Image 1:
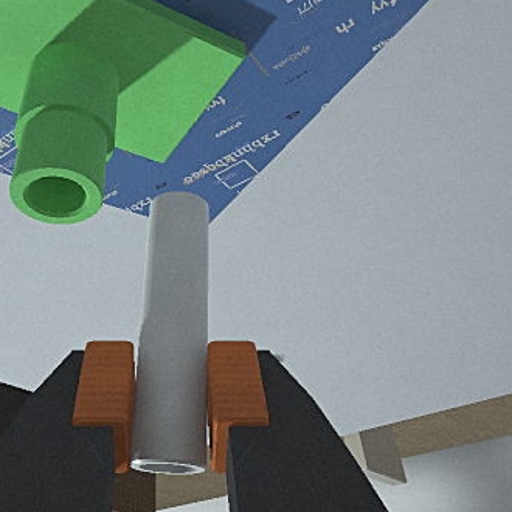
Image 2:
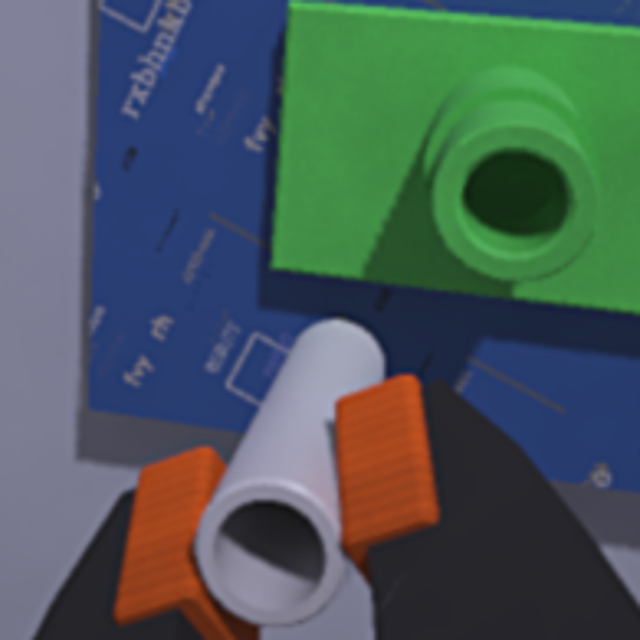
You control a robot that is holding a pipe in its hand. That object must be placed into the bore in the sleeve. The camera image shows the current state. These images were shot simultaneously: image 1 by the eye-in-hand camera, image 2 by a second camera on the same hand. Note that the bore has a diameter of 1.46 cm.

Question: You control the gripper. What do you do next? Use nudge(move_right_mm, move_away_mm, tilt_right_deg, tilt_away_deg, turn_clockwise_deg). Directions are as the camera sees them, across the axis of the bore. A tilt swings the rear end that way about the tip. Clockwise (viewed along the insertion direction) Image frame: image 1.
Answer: nudge(-28.5, 12.8, 3, -6, 0)
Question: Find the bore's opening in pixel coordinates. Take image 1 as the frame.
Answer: (56, 197)
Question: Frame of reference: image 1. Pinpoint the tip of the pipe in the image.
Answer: (179, 207)
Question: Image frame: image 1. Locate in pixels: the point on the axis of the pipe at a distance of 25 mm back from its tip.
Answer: (174, 317)
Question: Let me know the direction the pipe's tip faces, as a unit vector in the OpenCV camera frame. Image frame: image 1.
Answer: [0.05, -0.80, 0.59]
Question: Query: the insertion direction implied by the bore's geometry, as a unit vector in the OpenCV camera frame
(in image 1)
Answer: [-0.02, -0.75, 0.67]
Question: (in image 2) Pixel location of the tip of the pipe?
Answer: (336, 367)
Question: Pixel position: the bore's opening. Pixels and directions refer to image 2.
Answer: (514, 203)
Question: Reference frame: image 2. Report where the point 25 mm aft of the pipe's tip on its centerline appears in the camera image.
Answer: (311, 438)
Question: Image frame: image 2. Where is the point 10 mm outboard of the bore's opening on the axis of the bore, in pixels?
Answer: (517, 223)
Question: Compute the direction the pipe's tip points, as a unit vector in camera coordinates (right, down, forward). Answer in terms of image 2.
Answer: [0.15, -0.05, 0.99]
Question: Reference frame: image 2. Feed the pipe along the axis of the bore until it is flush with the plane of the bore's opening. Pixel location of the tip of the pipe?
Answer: (347, 335)
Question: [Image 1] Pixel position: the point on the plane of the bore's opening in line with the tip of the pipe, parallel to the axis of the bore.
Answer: (177, 170)
